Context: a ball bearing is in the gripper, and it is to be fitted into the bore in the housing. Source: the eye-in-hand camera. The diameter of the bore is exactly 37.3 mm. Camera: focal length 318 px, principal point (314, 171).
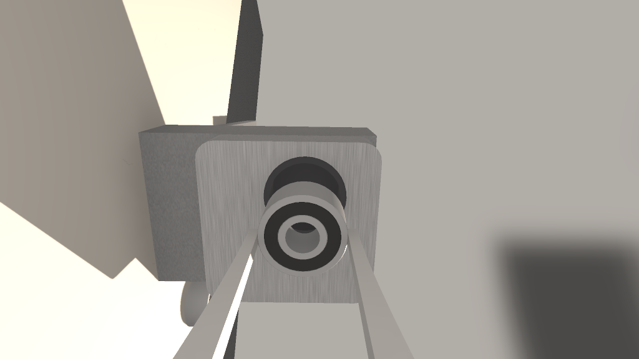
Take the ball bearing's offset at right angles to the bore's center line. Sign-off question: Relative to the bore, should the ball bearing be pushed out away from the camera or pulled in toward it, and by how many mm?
In toward the camera, 2 mm
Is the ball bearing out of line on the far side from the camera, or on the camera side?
On the far side from the camera, 2 mm.
